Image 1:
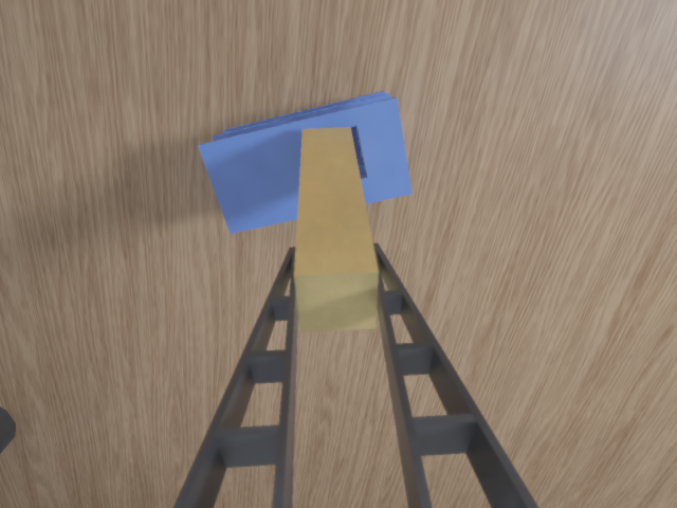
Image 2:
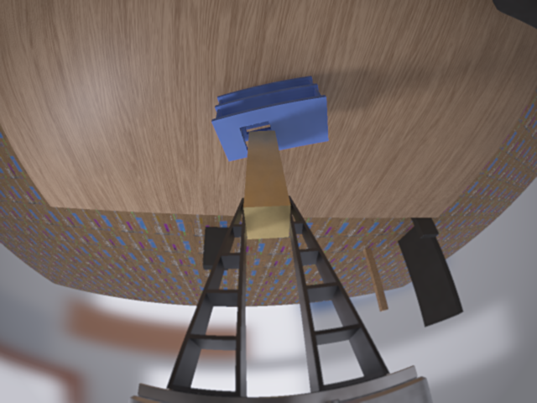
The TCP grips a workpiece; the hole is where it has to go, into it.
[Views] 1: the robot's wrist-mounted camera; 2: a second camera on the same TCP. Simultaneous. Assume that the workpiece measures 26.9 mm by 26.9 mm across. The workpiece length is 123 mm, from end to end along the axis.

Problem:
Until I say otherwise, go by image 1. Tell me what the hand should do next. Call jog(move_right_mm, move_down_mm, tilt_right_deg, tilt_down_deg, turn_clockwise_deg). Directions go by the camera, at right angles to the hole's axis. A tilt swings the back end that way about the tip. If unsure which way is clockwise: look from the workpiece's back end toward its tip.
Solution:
jog(4.9, 5.5, -2, -13, -11)
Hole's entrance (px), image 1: (336,158)
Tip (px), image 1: (327,150)
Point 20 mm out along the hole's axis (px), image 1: (336,166)
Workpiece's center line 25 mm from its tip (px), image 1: (328,170)
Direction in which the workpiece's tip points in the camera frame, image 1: [-0.05, -0.62, 0.78]
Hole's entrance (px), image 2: (257,136)
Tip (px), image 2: (262,142)
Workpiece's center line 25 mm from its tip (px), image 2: (263,152)
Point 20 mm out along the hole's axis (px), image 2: (258,147)
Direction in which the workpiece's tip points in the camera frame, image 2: [-0.05, -0.62, 0.78]
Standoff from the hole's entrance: 4.6 mm
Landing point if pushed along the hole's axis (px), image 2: (262,140)
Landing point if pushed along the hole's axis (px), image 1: (327,149)
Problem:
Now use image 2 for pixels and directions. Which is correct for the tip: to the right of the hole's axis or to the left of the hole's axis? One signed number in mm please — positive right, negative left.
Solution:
+4.5
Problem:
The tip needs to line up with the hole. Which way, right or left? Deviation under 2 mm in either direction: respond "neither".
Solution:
Left
